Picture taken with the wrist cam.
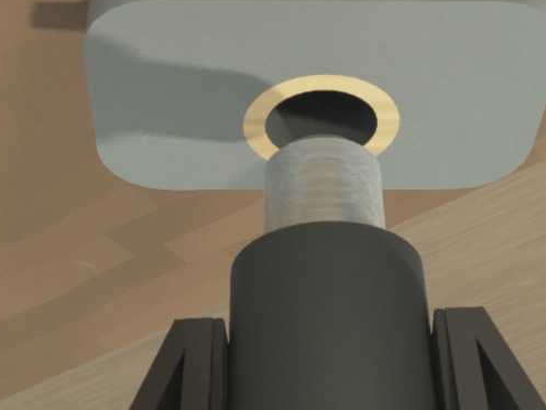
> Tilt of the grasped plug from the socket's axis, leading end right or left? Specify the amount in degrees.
1 deg right

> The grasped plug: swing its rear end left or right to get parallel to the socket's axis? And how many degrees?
1 deg right

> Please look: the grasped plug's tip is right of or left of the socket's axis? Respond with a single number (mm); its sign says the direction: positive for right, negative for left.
-0.3

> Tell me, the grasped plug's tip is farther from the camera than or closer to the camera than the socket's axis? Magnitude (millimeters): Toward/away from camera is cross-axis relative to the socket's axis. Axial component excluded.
1.3 mm closer
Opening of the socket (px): x=321, y=125
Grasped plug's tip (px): x=321, y=158
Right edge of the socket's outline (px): x=377, y=122
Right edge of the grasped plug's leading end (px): x=361, y=156
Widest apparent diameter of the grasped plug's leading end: 80 px
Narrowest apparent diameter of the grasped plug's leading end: 47 px
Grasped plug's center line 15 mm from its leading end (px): x=327, y=283
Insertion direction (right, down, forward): [-0.03, -0.70, 0.71]
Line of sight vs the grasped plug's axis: 54 deg
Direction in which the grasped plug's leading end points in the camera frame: [-0.02, -0.70, 0.71]
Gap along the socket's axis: 5.5 mm
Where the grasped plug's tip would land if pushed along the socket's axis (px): x=318, y=118
